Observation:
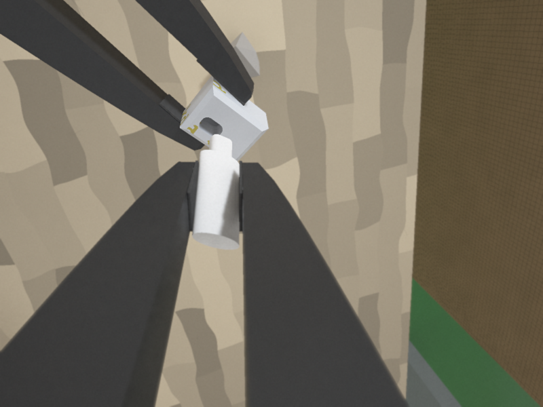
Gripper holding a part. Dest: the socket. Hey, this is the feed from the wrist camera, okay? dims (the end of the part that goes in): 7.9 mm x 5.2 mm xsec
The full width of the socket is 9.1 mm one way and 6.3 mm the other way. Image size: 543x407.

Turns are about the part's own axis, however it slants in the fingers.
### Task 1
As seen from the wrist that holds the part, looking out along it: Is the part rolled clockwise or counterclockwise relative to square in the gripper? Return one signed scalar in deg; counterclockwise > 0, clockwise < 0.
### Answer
-28.0
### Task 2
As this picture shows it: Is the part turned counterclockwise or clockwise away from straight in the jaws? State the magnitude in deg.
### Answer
Clockwise, 28.0°
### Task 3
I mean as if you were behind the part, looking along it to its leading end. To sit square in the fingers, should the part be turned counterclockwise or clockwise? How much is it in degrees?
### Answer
Counterclockwise, 28.0°
